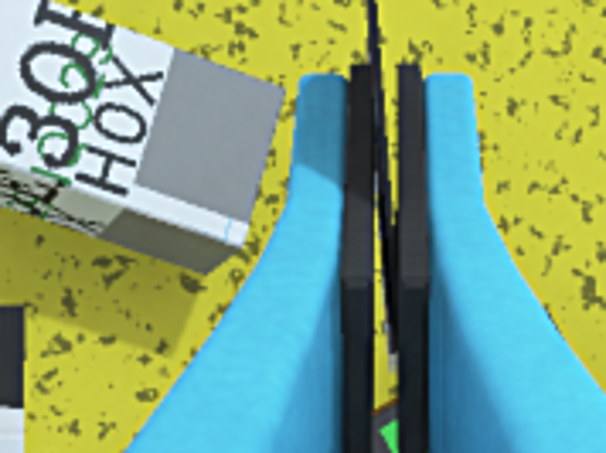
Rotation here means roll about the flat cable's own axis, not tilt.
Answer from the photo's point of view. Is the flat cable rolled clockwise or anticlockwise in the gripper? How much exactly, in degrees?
Anticlockwise, 4°
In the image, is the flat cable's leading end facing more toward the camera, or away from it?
Away
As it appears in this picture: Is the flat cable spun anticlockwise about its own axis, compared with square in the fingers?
Yes
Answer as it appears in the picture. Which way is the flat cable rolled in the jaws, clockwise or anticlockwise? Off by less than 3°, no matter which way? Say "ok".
Anticlockwise
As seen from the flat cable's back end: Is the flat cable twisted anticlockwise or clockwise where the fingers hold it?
Anticlockwise
